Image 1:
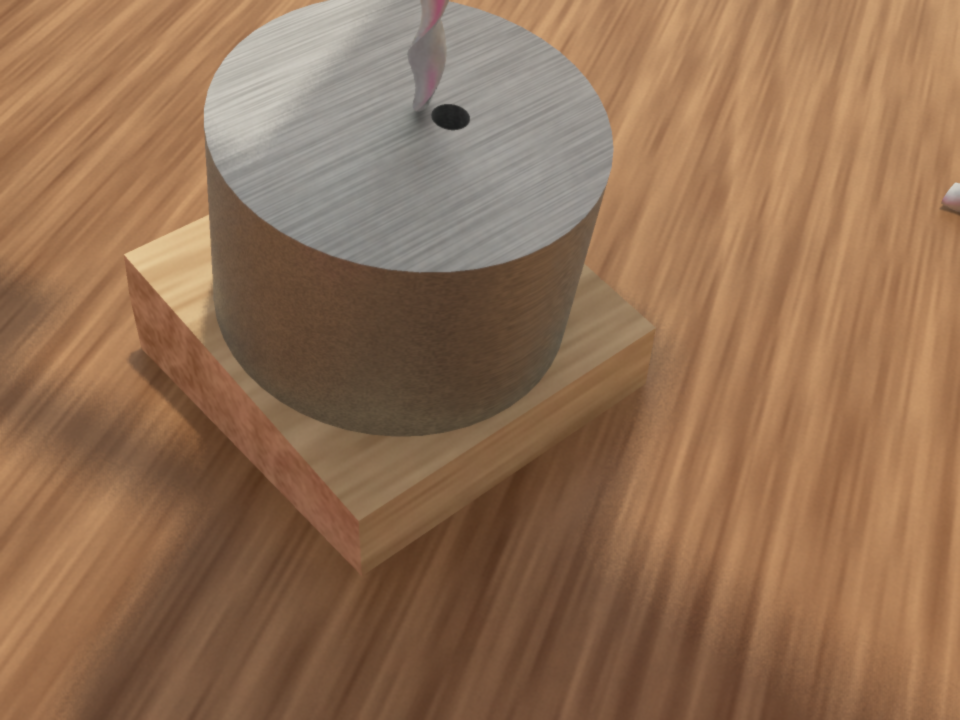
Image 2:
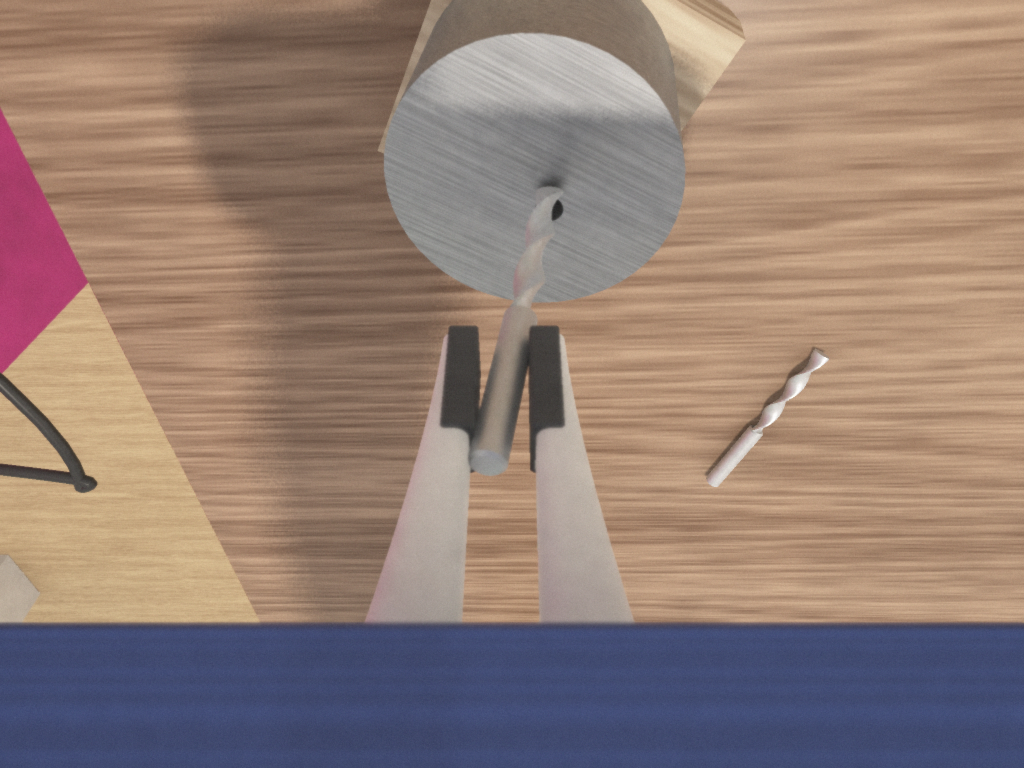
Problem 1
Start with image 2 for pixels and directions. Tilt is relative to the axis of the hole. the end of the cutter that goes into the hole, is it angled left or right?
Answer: right

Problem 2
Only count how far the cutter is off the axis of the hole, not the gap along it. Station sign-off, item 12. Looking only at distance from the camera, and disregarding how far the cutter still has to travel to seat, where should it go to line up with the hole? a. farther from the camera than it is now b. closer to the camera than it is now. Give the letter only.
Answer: a

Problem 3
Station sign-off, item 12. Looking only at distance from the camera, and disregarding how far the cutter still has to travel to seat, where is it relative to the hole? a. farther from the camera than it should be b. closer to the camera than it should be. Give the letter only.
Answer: b

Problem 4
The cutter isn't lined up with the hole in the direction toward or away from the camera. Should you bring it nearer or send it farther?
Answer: Farther
